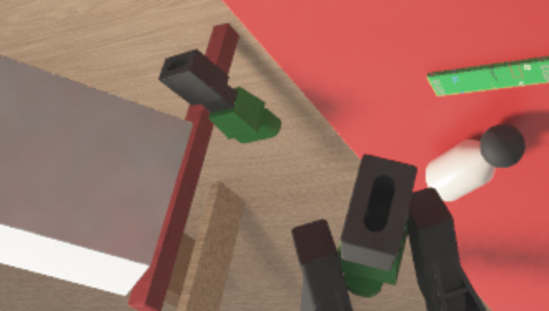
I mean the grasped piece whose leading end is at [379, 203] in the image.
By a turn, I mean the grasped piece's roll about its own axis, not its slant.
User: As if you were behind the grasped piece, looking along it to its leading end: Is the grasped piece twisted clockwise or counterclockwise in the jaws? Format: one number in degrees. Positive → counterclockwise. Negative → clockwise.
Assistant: 31

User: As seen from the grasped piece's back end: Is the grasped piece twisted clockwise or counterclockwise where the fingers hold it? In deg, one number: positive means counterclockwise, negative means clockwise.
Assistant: 31

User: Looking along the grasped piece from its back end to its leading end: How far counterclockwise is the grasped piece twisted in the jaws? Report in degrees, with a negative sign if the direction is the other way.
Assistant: 31
